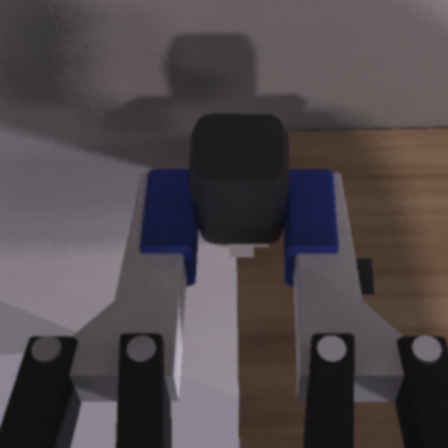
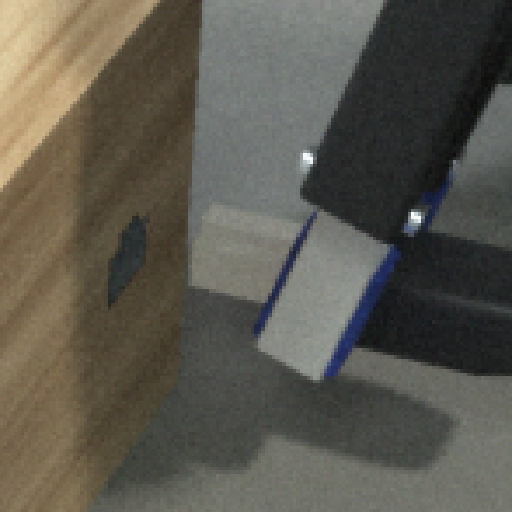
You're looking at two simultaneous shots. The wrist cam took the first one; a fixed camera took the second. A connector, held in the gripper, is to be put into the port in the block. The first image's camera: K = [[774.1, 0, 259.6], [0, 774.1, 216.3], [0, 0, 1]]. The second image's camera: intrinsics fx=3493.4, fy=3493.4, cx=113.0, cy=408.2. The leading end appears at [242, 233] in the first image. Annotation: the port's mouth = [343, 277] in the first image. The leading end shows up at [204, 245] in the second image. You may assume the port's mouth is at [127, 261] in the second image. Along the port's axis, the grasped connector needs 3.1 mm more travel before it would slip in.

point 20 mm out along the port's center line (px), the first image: [353, 249]
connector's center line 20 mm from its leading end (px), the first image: [241, 204]
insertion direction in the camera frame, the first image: [0.00, 0.35, 0.94]
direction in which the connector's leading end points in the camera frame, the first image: [-0.01, 0.30, 0.95]
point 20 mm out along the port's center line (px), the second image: [264, 299]
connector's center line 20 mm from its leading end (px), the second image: [336, 275]
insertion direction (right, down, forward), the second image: [-0.92, -0.27, 0.29]
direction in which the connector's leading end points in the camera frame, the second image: [-0.92, -0.23, 0.33]
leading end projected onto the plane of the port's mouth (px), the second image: [184, 239]
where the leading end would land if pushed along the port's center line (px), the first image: [242, 237]
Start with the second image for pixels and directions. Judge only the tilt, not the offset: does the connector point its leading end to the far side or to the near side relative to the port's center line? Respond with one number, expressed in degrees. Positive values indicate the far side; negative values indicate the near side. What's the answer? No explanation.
+2
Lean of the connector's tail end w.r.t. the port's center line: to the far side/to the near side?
near side
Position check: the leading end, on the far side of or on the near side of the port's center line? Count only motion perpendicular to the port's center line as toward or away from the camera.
far side
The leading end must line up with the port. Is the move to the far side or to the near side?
near side
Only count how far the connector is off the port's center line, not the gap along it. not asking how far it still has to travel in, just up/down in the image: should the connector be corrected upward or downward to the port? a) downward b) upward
a
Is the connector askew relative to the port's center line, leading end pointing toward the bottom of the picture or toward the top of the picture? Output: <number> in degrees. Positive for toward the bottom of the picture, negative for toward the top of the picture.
+2
